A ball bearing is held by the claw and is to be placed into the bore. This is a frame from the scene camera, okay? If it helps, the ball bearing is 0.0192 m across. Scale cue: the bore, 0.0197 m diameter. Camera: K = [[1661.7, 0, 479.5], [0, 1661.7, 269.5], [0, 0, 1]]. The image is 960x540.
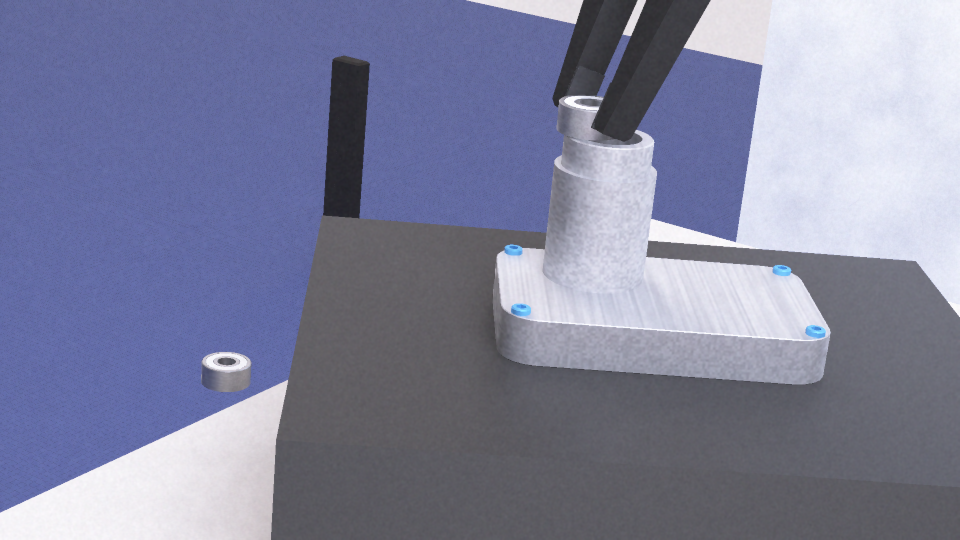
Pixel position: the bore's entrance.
x=609, y=135
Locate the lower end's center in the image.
x=588, y=131
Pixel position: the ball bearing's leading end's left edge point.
x=556, y=128
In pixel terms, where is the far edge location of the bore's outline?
x=610, y=127
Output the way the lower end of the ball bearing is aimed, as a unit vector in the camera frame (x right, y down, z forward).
[-0.08, 0.93, 0.35]
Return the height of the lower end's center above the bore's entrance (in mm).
0.2 mm
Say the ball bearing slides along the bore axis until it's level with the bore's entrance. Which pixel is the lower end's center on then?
x=588, y=132
